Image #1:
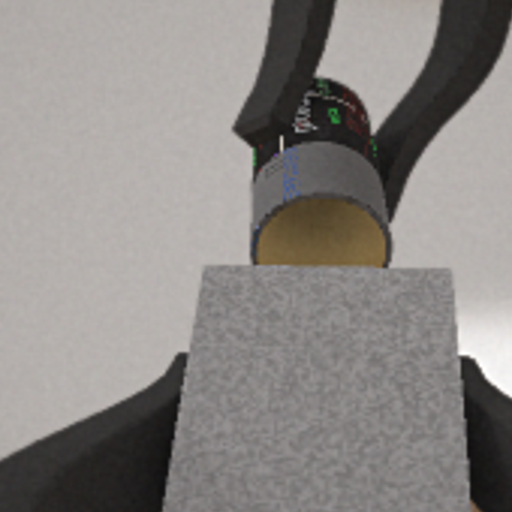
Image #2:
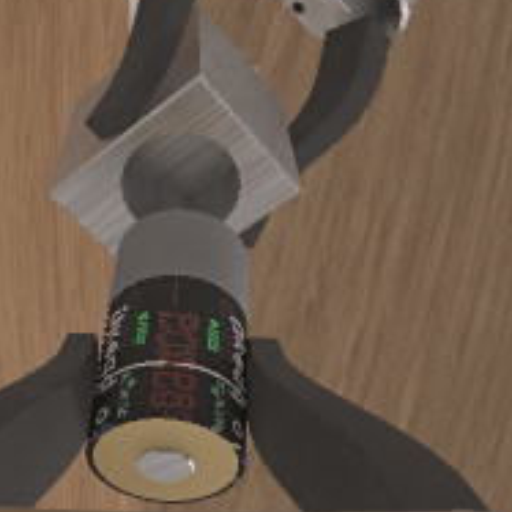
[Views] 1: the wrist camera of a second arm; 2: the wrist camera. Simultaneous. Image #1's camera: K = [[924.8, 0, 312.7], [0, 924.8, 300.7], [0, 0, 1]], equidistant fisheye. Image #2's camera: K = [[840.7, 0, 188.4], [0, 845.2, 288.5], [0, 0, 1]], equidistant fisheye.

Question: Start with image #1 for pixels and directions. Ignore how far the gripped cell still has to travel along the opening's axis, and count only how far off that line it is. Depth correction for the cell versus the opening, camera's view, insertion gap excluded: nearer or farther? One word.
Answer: nearer
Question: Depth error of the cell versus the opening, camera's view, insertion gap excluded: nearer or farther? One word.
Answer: farther
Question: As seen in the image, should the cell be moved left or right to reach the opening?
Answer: Right
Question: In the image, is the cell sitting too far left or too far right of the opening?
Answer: Left
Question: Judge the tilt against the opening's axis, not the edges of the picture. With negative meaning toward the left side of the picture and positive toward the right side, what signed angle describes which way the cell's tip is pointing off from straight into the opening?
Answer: +4°
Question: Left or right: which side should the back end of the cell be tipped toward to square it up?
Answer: Right
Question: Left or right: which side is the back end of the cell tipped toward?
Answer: Left
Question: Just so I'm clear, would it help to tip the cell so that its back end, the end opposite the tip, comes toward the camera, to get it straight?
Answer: Yes
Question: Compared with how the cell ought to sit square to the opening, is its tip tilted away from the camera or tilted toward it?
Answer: Toward it
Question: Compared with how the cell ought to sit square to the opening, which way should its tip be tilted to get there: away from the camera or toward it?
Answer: Away from the camera
